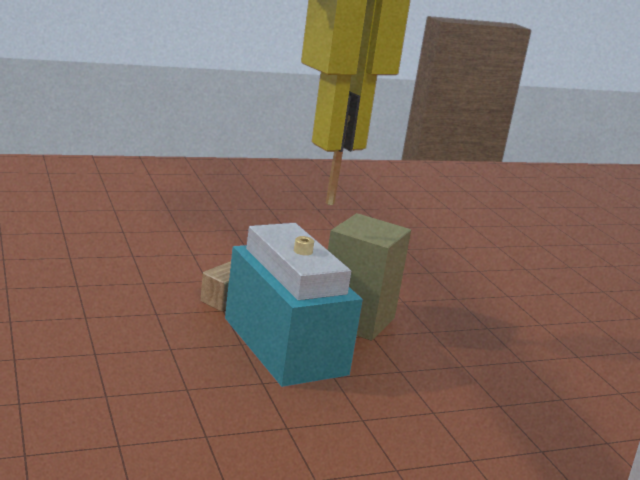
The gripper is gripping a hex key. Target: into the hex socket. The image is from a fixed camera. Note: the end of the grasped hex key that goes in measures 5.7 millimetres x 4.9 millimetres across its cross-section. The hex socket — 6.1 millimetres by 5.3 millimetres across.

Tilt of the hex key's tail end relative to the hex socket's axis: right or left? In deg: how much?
Right, 1 deg

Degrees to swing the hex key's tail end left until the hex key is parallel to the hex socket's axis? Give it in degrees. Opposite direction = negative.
+1

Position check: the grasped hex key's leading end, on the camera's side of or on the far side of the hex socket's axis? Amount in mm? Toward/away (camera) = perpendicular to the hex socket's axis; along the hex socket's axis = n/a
Far side, 36.1 mm

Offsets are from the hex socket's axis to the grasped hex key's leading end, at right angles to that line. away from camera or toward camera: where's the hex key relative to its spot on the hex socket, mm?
away from camera, 36.1 mm

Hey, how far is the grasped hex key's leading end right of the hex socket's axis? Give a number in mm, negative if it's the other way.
+12.2

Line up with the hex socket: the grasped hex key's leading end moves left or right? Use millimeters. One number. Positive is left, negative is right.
+12.2

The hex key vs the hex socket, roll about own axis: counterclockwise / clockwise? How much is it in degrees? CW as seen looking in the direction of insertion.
Can't tell exactly from this view: probably between 16 deg clockwise and 37 deg counterclockwise. I'd look again from closer, or from another side.
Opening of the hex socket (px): (304, 239)
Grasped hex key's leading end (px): (329, 203)
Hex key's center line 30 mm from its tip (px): (337, 159)
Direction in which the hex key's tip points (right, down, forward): [-0.14, 0.90, 0.42]
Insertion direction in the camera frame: [-0.13, 0.91, 0.38]
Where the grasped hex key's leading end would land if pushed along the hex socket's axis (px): (327, 221)
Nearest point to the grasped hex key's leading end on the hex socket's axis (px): (307, 221)
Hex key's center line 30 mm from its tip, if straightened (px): (336, 159)
